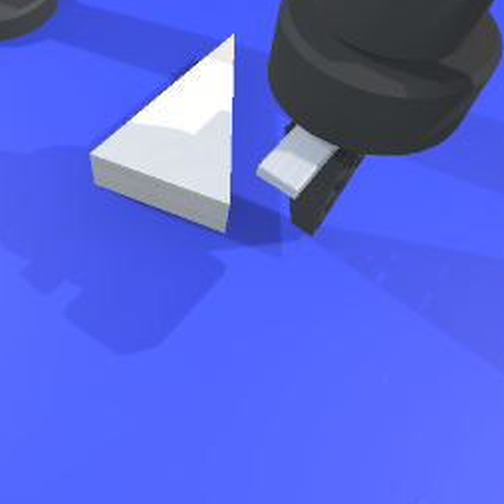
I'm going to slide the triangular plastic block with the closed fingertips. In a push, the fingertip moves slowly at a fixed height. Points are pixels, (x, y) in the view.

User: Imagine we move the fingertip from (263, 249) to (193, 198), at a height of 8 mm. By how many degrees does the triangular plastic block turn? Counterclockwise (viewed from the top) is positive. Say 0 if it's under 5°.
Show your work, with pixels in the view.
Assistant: In the view, it goes mostly left.
The center of mass is at (185, 138). Projected to the push's height, it's at (185, 145).
The push's line passes below the center of mass.
Pushing left, below the center of mass, turns it clockwise.
Answer: -15
